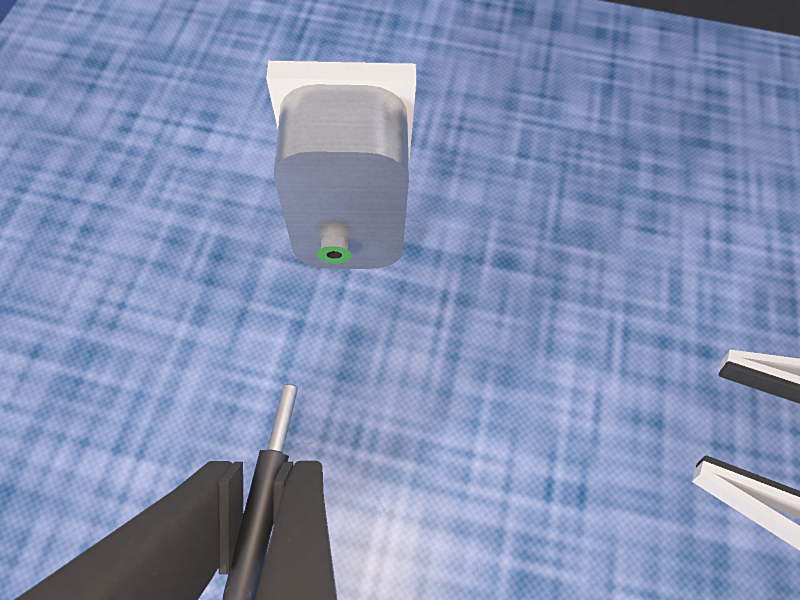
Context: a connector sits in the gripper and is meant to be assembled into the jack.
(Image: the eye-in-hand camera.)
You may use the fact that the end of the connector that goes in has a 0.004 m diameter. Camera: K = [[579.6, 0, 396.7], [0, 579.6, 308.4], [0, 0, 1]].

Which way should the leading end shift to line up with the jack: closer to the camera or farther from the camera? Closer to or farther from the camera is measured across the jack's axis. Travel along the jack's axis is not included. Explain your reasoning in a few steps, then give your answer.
Leading end at x=291, y=385, jack at x=334, y=254
Gap along the axis ≈ 38.1 mm
Pushed straight in, it lands at x=299, y=258
Its miss has a component of 5.4 px farther from the camera
Scale that way ≈ 1.68 px/mm
Offset = 5.4 / 1.68 = 3.2 mm
Final answer: closer

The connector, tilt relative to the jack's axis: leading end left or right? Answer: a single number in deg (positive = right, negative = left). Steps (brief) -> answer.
Leading end at x=291, y=385
50 mm back along its center line: x=240, y=594
If it were straight, that would be at x=276, y=597
The difference has a component of 36.9 px left
At about 4.48 px/mm, that's 36.9 / 4.48 = 8.2 mm
Its tail end leans asin(8.2 / 50) = 9° that way, so its leading end points right
Final answer: 9
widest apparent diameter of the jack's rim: 16 px
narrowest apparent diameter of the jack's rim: 8 px
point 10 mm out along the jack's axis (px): x=332, y=286
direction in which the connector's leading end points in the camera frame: [0.16, -0.90, 0.41]
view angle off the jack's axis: 61°
